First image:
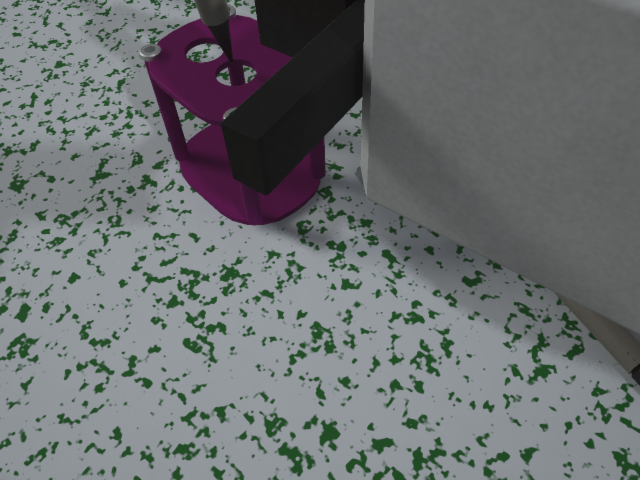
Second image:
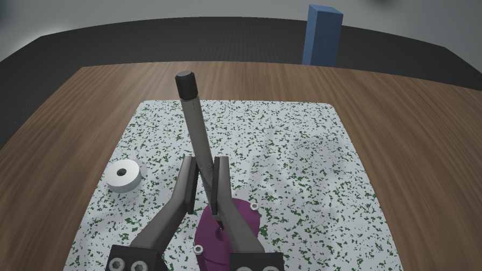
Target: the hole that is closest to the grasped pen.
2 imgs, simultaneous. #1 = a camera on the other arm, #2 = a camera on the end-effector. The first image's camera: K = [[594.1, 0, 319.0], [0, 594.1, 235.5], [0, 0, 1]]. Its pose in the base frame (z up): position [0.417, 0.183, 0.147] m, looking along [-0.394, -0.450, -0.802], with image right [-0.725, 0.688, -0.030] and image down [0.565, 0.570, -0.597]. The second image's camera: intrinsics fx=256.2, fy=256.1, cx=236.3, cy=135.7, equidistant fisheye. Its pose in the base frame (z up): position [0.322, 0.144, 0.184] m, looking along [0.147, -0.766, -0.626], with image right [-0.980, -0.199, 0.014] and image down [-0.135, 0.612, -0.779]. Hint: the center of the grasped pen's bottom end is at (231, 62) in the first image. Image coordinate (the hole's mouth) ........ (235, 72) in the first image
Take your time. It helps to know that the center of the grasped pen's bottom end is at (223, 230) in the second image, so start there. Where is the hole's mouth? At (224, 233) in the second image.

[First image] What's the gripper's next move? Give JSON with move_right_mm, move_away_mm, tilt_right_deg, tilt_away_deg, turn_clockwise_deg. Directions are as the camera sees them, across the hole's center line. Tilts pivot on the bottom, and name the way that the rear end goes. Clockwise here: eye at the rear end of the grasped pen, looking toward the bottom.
{"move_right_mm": 0.6, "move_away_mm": 0.1, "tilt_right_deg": 7, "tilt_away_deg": 3, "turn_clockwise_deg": 0}
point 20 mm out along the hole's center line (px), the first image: (224, 6)
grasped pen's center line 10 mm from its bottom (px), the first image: (221, 32)
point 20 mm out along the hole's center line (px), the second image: (223, 215)
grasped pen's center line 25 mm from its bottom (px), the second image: (216, 204)
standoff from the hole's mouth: 3.5 mm
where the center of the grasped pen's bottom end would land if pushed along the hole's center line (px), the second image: (223, 232)
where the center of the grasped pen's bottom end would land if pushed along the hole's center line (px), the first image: (233, 72)
